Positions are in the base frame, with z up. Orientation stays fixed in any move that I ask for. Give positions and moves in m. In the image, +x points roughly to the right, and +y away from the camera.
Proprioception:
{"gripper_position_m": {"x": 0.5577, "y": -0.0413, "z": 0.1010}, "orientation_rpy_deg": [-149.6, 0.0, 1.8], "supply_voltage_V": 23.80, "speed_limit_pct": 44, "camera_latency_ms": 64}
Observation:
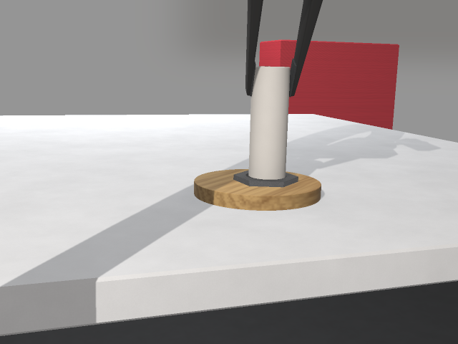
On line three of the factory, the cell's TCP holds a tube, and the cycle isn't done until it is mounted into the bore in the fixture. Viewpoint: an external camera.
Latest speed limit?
44%

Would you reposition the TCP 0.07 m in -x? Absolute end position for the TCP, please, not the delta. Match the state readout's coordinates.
{"x": 0.4877, "y": -0.0413, "z": 0.1010}
